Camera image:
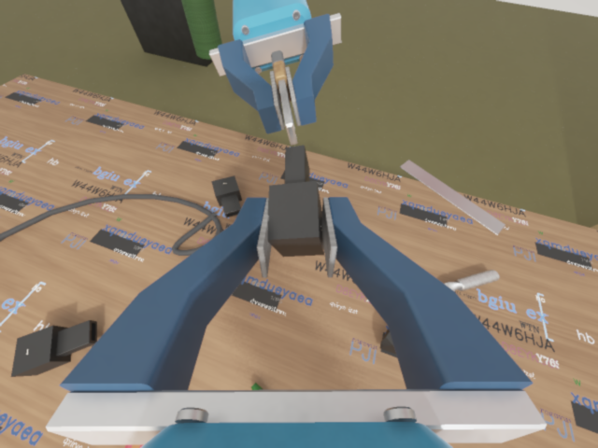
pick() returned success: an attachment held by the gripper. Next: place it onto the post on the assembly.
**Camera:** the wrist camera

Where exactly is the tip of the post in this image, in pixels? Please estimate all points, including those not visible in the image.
(292, 136)

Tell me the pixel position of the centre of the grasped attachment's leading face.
(298, 158)

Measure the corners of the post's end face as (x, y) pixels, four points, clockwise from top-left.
(286, 126), (292, 125), (296, 144), (292, 145)

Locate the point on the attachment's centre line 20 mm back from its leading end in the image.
(298, 194)

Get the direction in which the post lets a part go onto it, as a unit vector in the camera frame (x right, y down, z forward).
[-0.14, -0.88, 0.46]

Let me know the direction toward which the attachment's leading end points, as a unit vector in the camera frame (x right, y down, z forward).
[0.00, -0.93, 0.37]

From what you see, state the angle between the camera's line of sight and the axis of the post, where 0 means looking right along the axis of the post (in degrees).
41

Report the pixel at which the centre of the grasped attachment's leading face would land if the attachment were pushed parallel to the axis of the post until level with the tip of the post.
(294, 140)

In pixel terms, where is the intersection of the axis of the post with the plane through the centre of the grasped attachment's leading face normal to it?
(295, 154)

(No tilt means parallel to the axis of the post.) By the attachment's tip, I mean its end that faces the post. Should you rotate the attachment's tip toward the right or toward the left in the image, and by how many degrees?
Toward the left, 8°

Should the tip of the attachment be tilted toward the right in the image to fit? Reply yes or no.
no

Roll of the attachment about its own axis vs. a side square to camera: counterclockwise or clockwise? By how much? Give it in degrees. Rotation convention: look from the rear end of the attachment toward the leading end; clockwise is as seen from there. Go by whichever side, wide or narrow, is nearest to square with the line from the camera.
10° counterclockwise

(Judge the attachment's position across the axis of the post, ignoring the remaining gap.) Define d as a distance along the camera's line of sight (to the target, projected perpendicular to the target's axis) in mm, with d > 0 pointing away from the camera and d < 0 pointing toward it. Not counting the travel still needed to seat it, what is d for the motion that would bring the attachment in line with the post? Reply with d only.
-3.2

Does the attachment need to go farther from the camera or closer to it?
Closer to the camera, by 3.2 mm.

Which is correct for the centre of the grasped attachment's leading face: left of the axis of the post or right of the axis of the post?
Right

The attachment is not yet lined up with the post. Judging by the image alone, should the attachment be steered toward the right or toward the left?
Toward the left

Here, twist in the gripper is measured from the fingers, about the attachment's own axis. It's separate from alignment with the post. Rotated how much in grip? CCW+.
+10°

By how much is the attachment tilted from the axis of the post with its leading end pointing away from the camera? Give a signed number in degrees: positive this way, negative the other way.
-5

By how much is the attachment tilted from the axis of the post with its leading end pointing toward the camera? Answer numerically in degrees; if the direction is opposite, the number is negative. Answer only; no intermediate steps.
5
